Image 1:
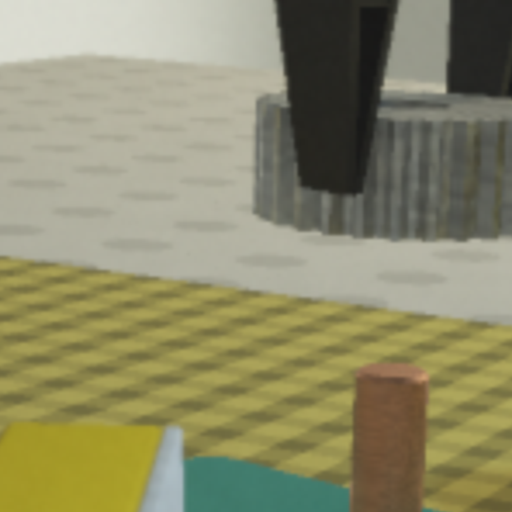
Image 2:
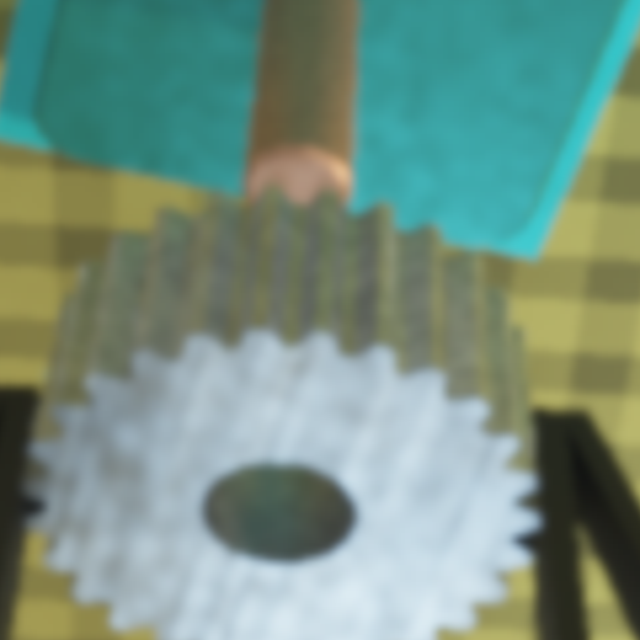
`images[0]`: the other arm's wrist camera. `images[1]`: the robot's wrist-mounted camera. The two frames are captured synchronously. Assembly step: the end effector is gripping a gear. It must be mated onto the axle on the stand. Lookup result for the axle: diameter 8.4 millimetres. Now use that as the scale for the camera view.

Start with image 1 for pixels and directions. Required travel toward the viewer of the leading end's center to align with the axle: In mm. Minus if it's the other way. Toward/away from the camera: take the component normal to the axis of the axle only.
0
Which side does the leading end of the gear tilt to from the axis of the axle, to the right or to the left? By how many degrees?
0°
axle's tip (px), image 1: [392, 369]
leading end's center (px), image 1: [400, 217]
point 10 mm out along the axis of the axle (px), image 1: [396, 281]
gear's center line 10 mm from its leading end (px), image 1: [404, 126]
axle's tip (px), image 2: [297, 192]
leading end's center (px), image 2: [290, 363]
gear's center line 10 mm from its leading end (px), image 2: [281, 482]
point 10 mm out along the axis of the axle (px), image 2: [289, 288]
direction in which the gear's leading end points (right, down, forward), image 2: [0.04, -0.53, 0.85]
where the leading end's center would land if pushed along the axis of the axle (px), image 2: [302, 192]
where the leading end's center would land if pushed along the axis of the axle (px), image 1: [393, 369]
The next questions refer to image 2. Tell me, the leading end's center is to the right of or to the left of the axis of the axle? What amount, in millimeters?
0 mm
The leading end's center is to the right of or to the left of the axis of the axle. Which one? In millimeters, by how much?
0 mm
